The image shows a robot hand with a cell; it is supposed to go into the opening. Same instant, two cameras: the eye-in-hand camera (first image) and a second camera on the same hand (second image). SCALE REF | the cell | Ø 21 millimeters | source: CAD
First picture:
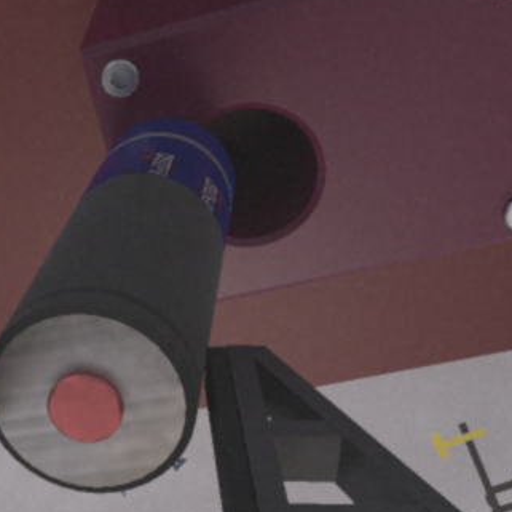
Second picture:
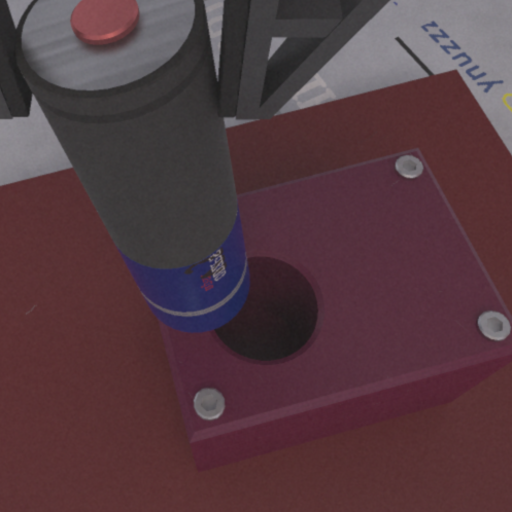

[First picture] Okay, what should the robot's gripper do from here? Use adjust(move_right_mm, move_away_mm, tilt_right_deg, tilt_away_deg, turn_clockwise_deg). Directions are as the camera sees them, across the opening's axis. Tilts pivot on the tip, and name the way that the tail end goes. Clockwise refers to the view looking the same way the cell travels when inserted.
adjust(12.9, 3.5, 6, 3, 0)
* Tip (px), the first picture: x=167, y=183
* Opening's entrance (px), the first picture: x=248, y=177
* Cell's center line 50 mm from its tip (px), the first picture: x=118, y=316
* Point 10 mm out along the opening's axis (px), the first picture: x=252, y=198
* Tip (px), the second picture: x=196, y=281
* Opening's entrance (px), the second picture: x=262, y=304
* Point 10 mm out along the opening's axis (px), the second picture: x=265, y=286
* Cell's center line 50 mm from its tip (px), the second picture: x=144, y=132
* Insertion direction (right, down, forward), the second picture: [0.09, 0.49, 0.86]
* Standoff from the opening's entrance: 8 mm
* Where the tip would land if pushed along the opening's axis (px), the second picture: x=197, y=296
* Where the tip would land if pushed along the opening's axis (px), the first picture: x=167, y=165

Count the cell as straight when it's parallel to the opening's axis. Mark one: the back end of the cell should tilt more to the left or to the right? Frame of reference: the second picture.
right

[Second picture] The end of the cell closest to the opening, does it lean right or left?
It leans right.

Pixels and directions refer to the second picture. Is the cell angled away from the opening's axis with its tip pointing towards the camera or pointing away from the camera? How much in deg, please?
Towards, 1°
